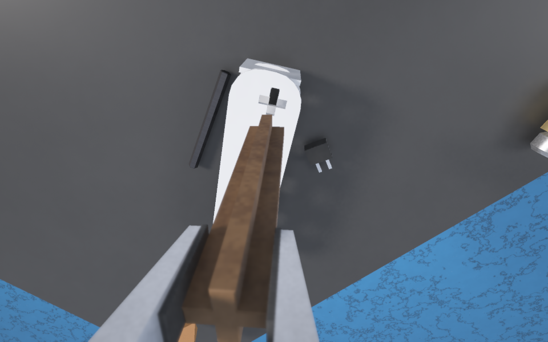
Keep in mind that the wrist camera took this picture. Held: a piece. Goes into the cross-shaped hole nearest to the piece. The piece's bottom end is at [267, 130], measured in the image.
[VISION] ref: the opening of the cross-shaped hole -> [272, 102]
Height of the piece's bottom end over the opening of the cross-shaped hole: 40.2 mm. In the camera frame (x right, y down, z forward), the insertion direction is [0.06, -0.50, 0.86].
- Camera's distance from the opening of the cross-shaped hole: 17.0 cm
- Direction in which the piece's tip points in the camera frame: [0.06, -0.50, 0.86]
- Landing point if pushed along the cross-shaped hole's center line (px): [272, 105]
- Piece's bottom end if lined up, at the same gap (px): [267, 127]
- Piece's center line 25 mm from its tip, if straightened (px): [261, 155]
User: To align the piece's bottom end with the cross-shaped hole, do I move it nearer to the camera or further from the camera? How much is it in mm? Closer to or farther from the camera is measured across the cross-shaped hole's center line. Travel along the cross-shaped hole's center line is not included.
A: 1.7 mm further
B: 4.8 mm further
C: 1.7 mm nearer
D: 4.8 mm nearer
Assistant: C
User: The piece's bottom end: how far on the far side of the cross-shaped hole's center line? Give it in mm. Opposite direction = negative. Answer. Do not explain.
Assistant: 1.7
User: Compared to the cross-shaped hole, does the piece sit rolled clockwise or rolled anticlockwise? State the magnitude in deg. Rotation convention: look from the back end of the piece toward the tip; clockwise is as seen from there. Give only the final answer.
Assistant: Anticlockwise, 11 deg
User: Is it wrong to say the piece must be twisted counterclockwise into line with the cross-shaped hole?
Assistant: Yes
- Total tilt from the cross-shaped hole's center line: 0 deg
